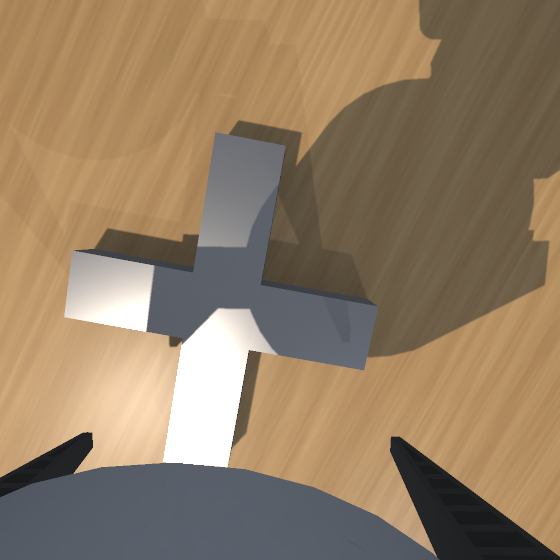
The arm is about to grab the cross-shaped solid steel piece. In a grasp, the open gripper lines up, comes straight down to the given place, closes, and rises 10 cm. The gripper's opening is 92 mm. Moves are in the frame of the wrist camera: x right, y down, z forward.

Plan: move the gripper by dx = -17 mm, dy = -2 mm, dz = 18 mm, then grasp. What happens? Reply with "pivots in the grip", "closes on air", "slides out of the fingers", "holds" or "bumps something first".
closes on air

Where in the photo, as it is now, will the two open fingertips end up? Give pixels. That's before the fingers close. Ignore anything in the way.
(68, 414) and (326, 417)
